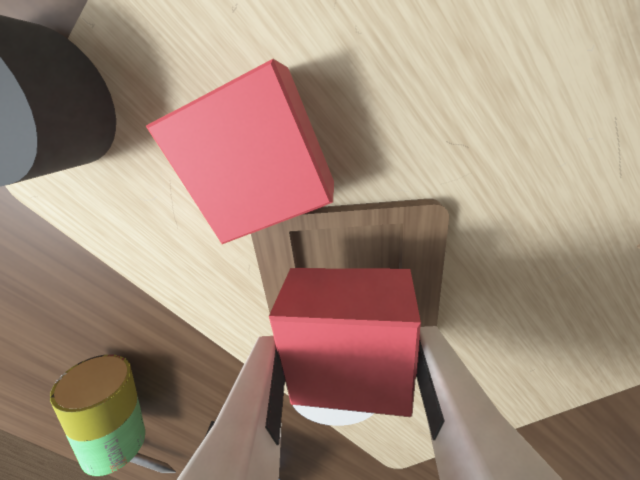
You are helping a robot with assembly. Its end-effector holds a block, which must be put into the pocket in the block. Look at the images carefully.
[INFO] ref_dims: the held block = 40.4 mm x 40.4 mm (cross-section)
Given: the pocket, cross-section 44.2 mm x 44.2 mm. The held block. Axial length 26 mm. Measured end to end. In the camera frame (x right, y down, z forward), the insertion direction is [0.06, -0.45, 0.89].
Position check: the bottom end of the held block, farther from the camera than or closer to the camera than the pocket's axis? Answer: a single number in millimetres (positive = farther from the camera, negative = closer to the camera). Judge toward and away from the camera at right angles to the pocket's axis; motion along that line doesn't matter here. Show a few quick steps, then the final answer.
Leading end at (350, 311), pocket at (348, 274)
Gap along the axis ≈ 17.3 mm
Pushed straight in, it lands at (349, 284)
Its miss has a component of 9.4 px farther from the camera
Scale that way ≈ 1.94 px/mm
Offset = 9.4 / 1.94 = 4.8 mm
Answer: 4.8
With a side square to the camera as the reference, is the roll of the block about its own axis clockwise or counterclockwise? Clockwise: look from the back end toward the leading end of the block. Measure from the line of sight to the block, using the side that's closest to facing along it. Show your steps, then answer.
Across its leading end, its midline runs from (301, 309) to (404, 313)
Square to the camera, that would run from (300, 305) to (403, 318)
So it's rolled about 7° counterclockwise
Answer: Counterclockwise
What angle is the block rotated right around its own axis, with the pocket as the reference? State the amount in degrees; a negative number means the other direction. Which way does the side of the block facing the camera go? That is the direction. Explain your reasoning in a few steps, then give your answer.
Across its leading end, its midline runs from (301, 309) to (404, 313)
Matched to the pocket, that would run from (301, 309) to (404, 313)
So it's rolled about 0°
Answer: 0
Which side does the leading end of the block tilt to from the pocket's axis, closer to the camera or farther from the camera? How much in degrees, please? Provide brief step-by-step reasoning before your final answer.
If it were straight, the block would be seen about 41° from end-on
It's seen about 43° from end-on
Its back end leans 43 - 41 = 2° farther from the camera, so its leading end points closer to the camera
Answer: Closer, 2 degrees
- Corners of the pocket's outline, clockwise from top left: (288, 231), (403, 223), (400, 313), (303, 317)
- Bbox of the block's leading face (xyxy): [293, 268, 406, 350]
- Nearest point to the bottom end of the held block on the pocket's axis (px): (349, 301)
